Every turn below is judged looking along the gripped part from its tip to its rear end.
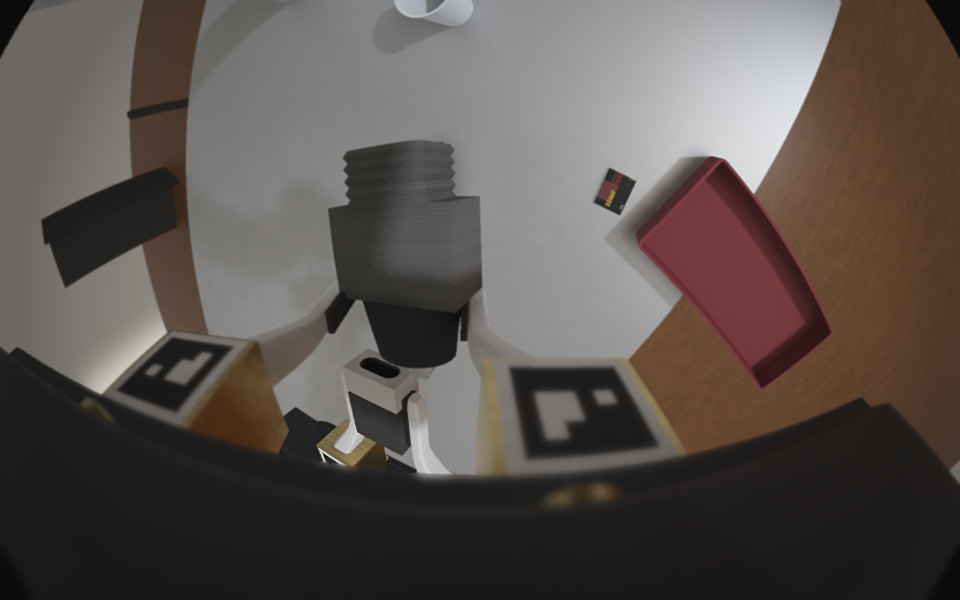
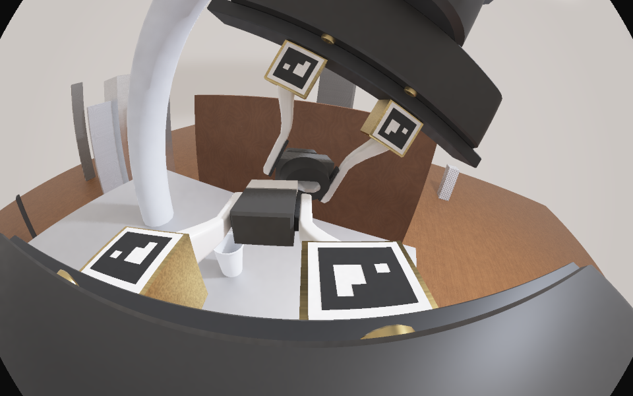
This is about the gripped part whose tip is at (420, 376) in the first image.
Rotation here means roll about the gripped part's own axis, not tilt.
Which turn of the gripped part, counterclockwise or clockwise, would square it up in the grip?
clockwise
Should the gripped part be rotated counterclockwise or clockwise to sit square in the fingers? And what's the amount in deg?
22 deg clockwise
